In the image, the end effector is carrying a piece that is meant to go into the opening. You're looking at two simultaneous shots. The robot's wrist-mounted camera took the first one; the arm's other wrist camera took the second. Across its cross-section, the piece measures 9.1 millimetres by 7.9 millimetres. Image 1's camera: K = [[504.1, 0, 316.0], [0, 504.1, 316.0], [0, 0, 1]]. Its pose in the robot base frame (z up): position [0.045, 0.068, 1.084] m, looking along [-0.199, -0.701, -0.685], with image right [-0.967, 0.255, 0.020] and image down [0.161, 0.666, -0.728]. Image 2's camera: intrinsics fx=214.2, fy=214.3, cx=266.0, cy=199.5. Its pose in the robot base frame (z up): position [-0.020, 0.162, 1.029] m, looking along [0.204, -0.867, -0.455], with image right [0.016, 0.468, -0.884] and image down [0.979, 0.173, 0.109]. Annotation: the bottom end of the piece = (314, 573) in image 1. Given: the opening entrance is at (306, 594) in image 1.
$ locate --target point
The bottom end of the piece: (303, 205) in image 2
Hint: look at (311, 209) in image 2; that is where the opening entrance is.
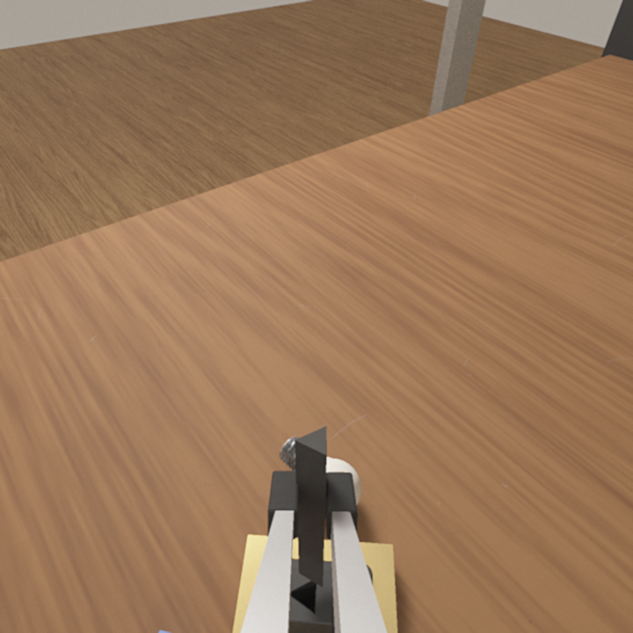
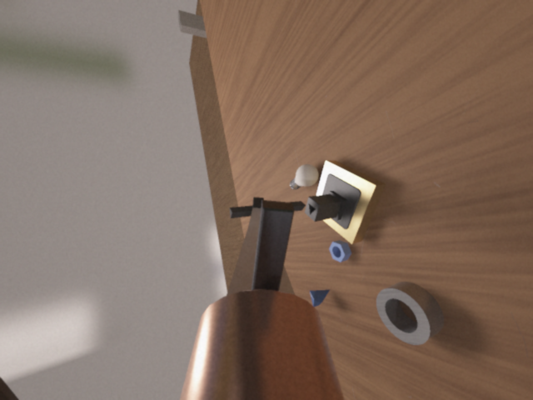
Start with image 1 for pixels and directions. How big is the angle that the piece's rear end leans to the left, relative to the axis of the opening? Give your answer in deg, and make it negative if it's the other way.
+1

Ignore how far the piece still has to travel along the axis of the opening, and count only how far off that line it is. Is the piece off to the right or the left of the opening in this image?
The right

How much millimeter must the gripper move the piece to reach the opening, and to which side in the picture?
2.5 mm to the left

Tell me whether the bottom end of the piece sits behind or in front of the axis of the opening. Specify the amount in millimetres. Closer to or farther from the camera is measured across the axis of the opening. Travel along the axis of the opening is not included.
4.3 mm behind

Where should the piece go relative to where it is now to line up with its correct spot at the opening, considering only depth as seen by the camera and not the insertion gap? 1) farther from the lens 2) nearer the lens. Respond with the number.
2

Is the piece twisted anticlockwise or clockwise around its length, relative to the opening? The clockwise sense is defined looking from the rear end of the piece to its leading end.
Anticlockwise

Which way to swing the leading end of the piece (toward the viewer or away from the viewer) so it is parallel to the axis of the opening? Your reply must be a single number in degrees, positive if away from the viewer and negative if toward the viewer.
+6

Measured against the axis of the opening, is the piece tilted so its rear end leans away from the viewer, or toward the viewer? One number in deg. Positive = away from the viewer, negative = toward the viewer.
+6
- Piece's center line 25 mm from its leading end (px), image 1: (315, 532)
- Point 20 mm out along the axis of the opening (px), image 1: (306, 571)
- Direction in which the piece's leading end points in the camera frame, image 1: [-0.01, 0.79, 0.61]
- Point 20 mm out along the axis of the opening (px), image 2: (293, 212)
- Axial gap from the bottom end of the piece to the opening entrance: 7.1 mm
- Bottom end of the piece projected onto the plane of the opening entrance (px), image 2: (309, 204)
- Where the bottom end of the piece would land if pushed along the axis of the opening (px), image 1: (314, 581)
